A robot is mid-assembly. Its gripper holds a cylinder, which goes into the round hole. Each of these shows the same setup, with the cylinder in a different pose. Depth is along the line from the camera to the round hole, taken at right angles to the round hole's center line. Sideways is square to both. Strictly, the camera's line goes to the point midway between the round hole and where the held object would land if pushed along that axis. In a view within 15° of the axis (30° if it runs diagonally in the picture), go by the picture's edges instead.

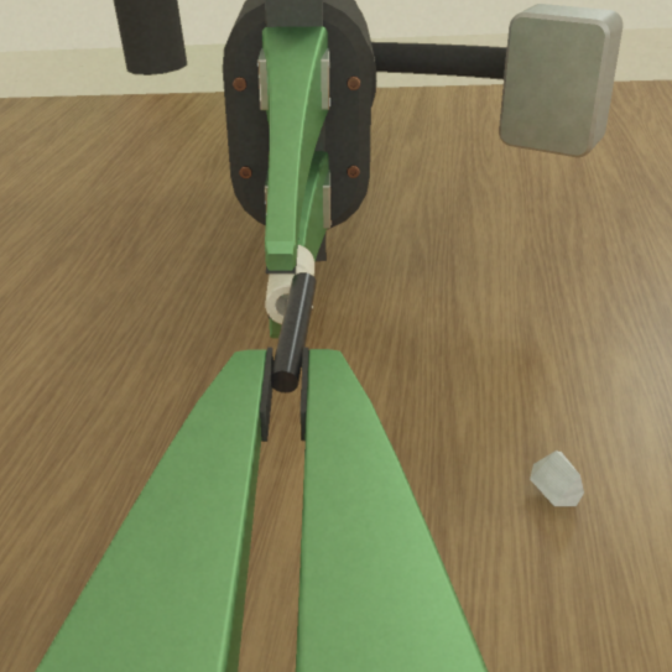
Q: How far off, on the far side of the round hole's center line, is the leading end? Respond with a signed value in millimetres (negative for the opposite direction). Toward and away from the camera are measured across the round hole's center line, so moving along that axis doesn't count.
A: -7.2

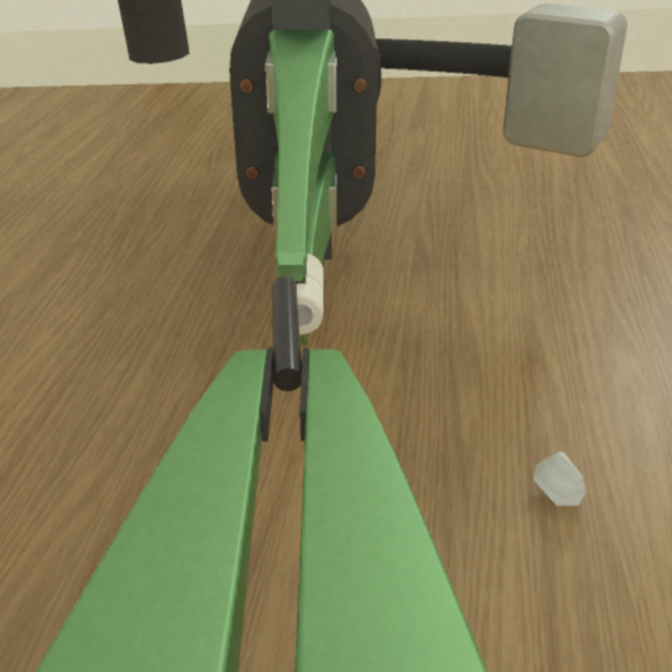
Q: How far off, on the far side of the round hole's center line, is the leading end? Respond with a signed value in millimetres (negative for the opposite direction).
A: -9.4

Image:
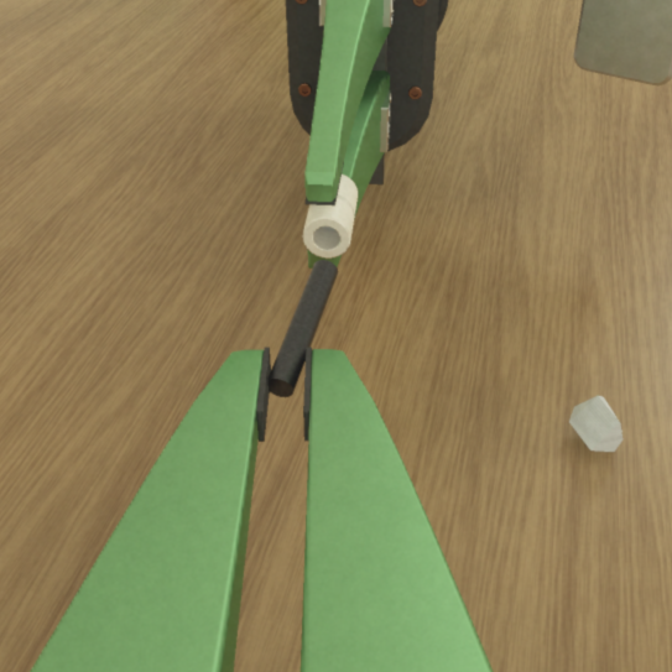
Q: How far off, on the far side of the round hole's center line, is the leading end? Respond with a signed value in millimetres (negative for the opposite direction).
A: 2.2

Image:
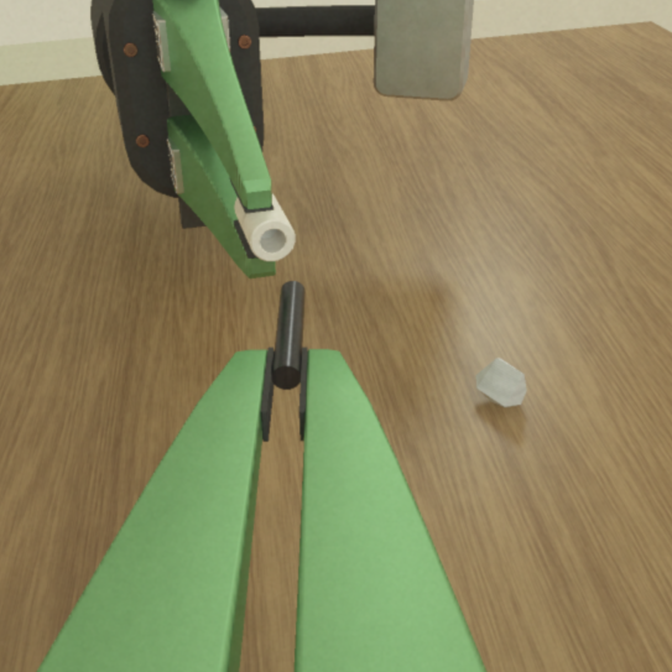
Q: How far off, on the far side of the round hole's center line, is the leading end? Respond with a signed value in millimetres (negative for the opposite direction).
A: 6.1
